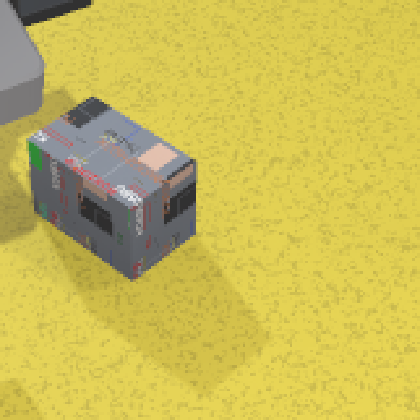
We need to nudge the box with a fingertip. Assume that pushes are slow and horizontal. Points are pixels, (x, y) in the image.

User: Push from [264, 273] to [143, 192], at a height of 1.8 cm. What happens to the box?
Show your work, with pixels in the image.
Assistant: In the image, it goes mostly left.
The center of mass is at [112, 187]. Projected to the push's height, it's at [112, 192].
The push's line passes above the center of mass.
Pushing left, above the center of mass, turns it counterclockwise.
Answer: It slides, and turns counterclockwise by about 10° (seen from above).
